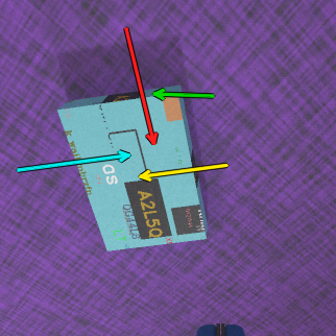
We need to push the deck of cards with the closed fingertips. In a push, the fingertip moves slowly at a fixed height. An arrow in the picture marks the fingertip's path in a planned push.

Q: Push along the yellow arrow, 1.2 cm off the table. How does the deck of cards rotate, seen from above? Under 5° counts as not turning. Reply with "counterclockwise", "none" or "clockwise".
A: none
